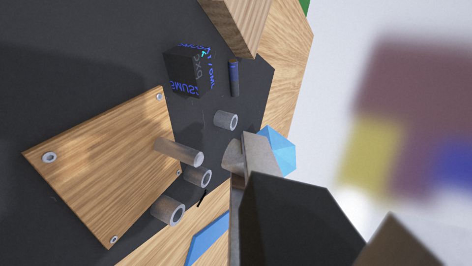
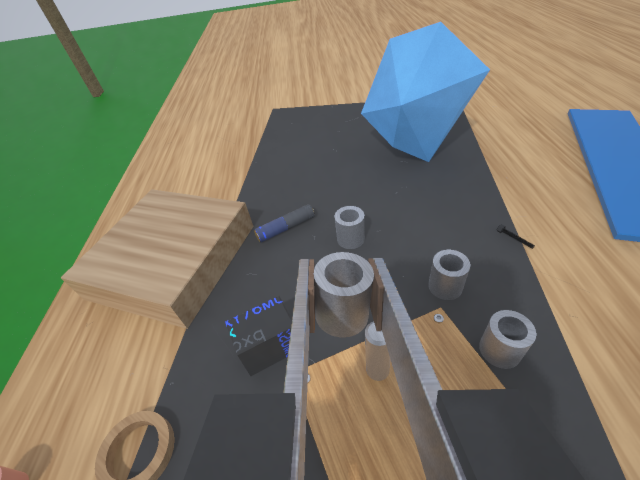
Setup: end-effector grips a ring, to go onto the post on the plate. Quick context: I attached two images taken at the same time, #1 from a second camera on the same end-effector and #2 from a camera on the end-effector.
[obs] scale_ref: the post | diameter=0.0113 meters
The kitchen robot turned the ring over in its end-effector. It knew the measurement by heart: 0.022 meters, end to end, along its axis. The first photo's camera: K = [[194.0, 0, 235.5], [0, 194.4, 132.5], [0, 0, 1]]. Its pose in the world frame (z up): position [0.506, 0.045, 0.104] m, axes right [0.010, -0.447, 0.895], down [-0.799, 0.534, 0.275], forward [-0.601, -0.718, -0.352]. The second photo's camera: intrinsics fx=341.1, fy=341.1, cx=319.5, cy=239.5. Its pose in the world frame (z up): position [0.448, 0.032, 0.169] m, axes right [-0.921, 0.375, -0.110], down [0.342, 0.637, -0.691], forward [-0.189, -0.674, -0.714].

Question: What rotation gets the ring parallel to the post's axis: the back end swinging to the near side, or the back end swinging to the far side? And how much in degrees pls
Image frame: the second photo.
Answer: near side, 5°
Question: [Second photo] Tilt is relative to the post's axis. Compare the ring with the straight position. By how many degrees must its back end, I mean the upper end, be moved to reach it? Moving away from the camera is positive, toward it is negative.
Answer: -5°
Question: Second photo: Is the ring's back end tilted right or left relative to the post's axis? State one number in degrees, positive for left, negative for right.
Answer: -5
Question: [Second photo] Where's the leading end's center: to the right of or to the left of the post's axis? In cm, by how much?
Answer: left, 1.37 cm
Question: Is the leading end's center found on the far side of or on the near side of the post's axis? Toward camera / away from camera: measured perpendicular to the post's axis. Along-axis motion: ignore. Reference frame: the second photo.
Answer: near side
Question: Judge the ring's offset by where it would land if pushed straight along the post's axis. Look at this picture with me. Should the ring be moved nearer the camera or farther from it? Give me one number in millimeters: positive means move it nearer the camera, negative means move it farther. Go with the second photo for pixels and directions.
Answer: -4.9 mm
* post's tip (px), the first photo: [200, 160]
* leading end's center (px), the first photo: [228, 153]
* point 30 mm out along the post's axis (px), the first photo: [240, 175]
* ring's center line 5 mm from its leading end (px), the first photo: [235, 156]
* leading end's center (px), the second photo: [341, 314]
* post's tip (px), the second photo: [378, 331]
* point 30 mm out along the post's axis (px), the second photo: [379, 287]
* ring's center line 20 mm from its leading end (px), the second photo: [343, 276]
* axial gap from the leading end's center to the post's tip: 2.12 cm
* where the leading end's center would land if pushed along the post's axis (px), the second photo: [345, 343]
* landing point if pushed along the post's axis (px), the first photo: [199, 142]
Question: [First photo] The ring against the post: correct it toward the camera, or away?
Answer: away
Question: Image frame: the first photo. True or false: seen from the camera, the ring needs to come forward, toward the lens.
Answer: False
